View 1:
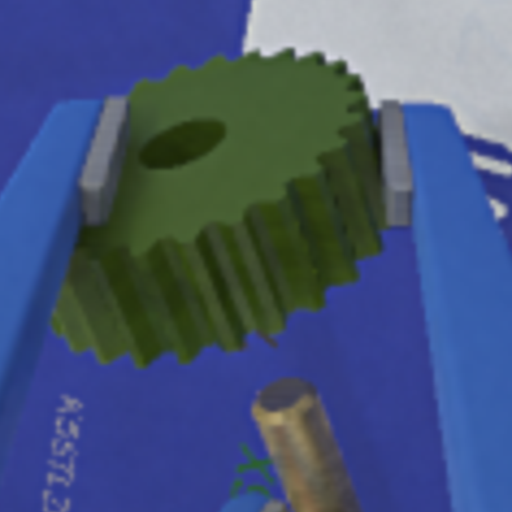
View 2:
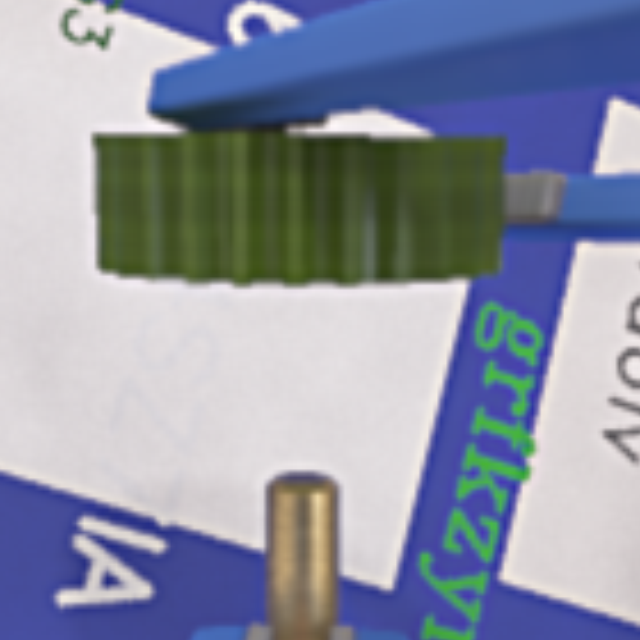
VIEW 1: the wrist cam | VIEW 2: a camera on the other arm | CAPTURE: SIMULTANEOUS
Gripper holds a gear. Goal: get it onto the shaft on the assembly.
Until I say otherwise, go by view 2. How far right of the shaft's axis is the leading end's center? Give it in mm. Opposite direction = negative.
-0.1
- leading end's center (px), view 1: (222, 243)
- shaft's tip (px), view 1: (281, 394)
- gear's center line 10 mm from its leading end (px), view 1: (189, 159)
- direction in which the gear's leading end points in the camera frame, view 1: [0.29, 0.86, 0.41]
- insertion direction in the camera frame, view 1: [0.29, 0.87, 0.41]
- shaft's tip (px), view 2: (302, 477)
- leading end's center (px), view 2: (301, 268)
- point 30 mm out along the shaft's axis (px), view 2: (301, 145)
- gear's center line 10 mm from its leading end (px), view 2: (300, 154)
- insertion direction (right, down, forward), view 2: [-0.01, 0.97, 0.23]
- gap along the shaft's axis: 19.2 mm
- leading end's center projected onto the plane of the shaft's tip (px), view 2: (301, 476)
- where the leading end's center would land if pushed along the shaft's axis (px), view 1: (281, 393)
